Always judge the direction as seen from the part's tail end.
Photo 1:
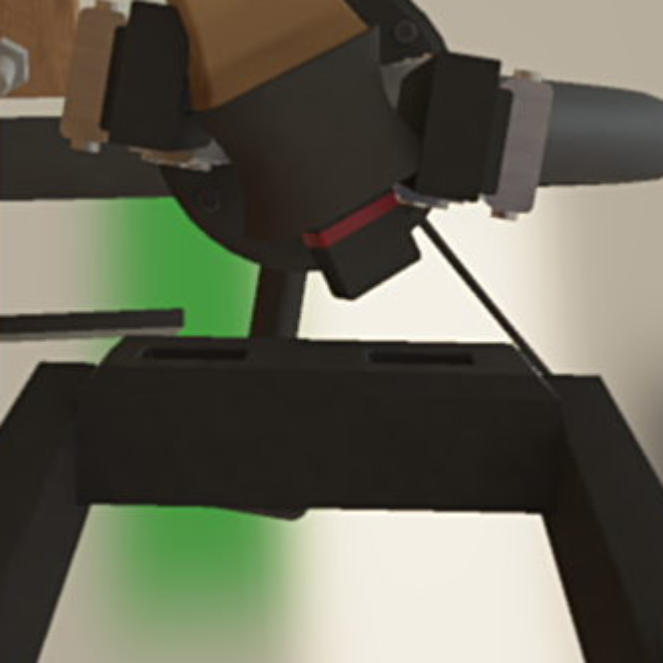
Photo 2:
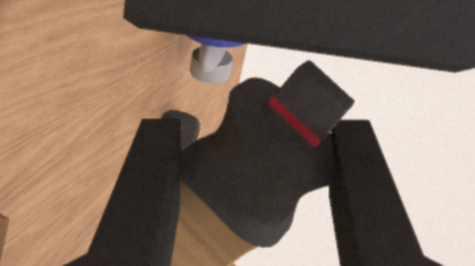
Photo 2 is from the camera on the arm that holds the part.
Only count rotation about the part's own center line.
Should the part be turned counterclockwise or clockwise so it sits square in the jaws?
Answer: clockwise

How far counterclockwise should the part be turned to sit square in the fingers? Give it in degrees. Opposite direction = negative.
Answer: -29
